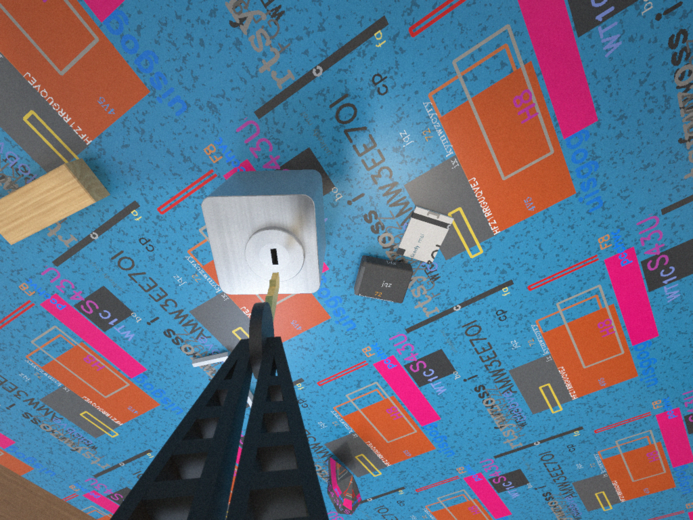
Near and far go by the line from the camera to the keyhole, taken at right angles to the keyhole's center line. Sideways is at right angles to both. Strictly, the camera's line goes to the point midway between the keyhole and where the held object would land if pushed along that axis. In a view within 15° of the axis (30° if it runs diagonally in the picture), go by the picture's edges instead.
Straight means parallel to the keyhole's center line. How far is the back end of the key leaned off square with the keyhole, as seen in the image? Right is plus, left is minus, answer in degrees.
5°
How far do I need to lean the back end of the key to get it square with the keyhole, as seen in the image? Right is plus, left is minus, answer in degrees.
-5°
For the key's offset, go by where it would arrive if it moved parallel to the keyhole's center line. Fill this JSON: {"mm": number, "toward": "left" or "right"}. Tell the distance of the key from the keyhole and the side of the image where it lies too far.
{"mm": 3.7, "toward": "right"}
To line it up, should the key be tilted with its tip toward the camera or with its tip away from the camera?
Tilt it 3° with its tip toward the camera.
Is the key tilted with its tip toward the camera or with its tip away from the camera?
It's tilted 3° with its tip away from the camera.
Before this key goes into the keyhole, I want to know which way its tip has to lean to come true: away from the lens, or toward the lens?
Toward the lens
